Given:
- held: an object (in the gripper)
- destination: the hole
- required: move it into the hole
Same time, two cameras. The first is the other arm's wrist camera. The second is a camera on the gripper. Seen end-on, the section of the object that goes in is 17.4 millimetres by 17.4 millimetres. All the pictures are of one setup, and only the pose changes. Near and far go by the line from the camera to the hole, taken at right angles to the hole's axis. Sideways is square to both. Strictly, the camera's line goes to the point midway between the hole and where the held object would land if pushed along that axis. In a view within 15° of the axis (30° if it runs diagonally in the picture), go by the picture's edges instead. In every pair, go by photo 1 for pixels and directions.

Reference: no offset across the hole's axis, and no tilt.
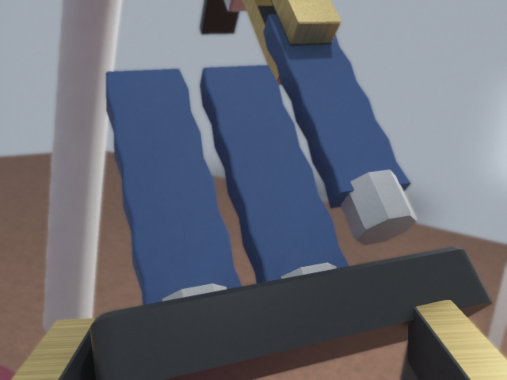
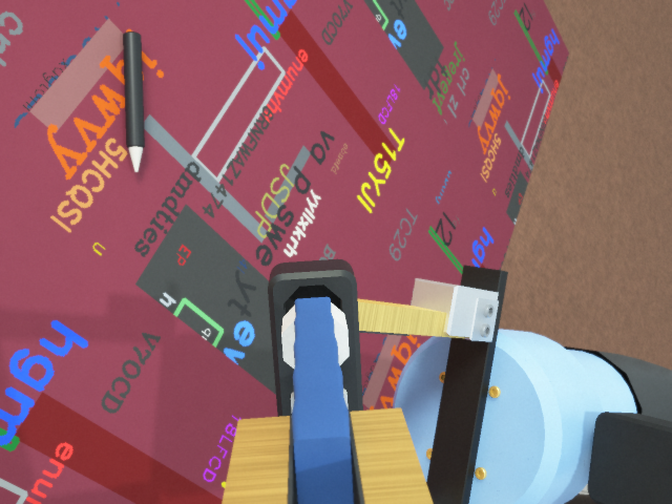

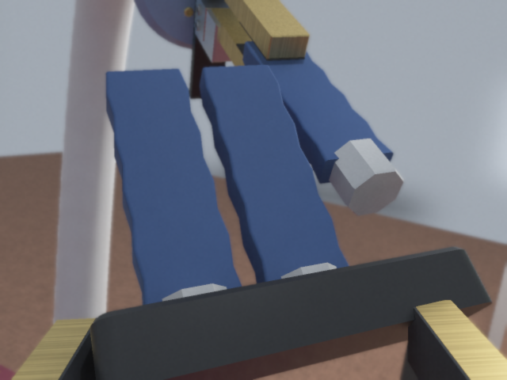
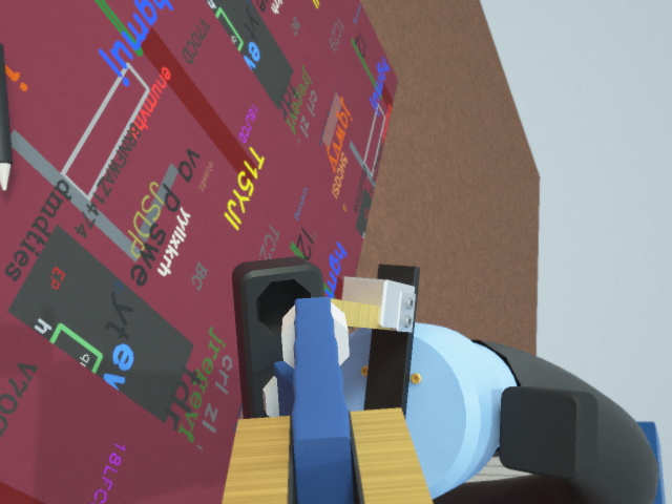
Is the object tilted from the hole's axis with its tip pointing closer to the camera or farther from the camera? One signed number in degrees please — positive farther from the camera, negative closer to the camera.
-12

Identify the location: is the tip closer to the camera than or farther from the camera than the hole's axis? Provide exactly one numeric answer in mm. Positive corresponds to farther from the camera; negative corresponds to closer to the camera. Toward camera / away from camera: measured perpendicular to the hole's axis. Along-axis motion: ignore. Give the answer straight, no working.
-3

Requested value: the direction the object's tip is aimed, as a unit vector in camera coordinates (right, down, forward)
[0.33, 0.67, -0.67]

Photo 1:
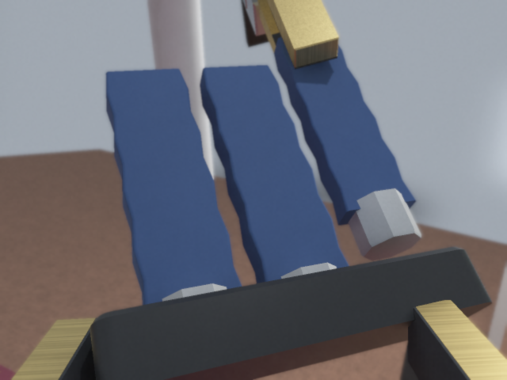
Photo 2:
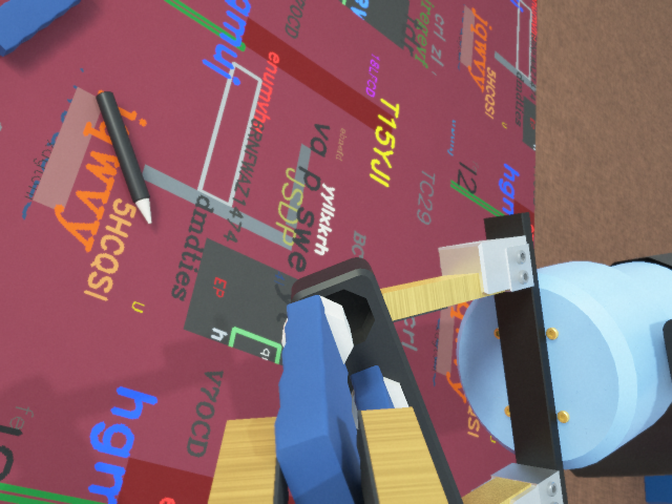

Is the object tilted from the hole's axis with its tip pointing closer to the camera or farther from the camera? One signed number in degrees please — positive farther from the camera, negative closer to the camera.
-1

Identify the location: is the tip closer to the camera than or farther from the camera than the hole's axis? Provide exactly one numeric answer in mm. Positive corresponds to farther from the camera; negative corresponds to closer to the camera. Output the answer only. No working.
8

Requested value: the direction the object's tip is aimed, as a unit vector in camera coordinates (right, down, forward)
[0.26, 0.84, -0.48]

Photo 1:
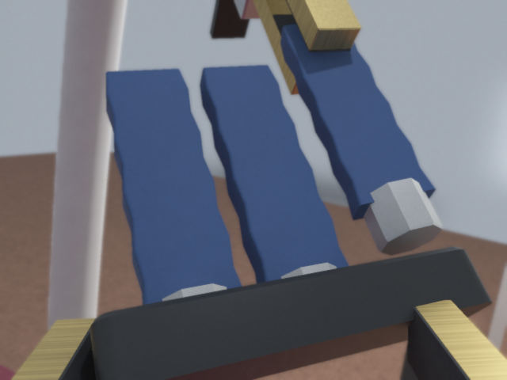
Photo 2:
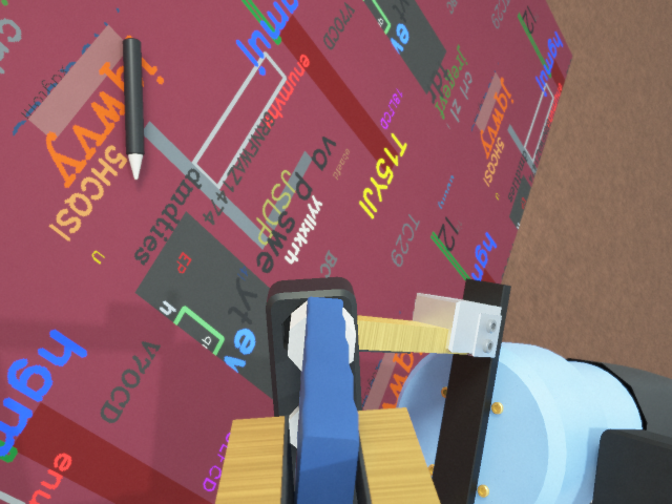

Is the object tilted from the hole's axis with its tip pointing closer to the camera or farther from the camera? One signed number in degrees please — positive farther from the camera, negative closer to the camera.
-1

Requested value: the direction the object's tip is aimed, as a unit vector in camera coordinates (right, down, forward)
[0.27, 0.83, -0.49]

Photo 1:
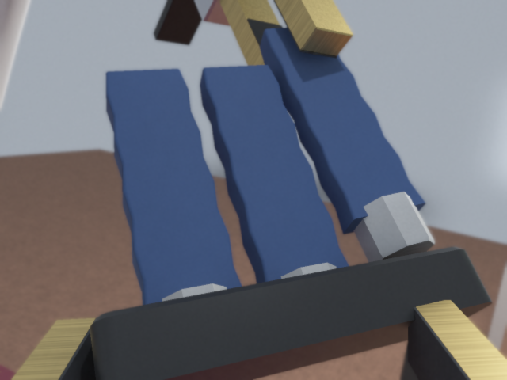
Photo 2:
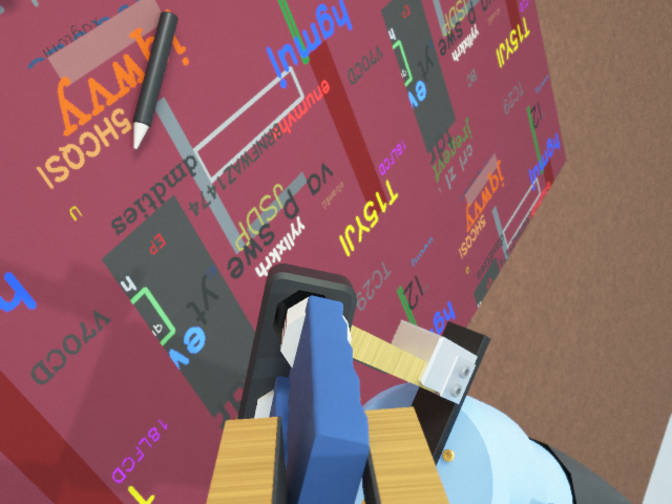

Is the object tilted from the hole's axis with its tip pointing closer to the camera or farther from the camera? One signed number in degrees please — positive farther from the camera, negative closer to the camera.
2

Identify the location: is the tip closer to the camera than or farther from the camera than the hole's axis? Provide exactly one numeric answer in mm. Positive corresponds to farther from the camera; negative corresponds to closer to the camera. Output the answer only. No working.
-2

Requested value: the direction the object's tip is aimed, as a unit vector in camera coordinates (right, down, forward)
[0.32, 0.83, -0.46]
